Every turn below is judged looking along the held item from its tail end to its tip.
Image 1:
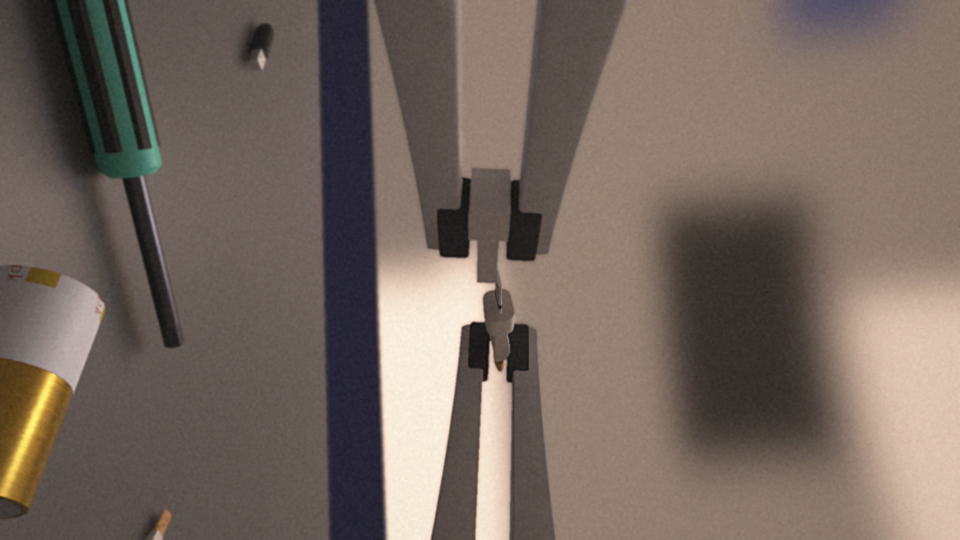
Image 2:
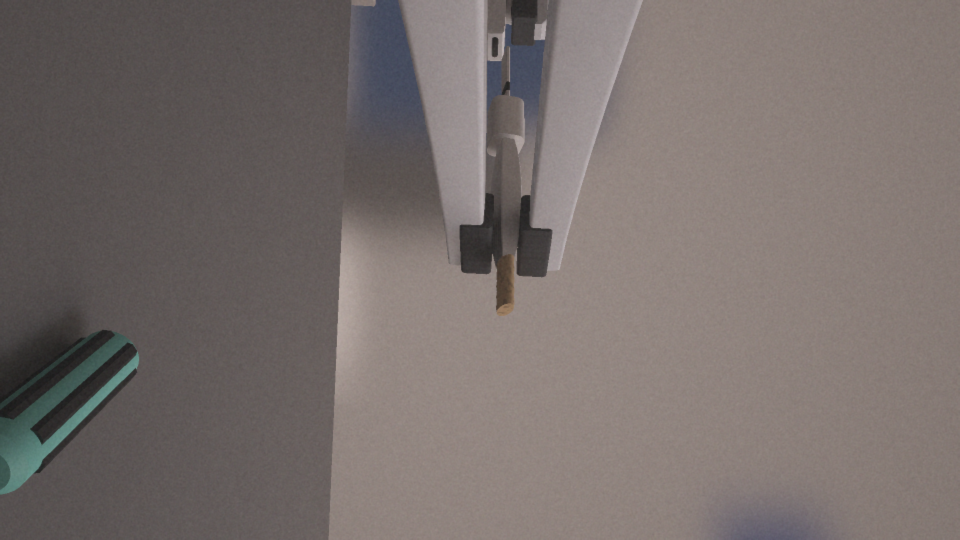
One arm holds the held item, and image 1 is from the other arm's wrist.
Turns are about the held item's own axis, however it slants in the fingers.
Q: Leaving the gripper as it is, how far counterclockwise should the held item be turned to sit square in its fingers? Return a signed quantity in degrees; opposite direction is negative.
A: +14
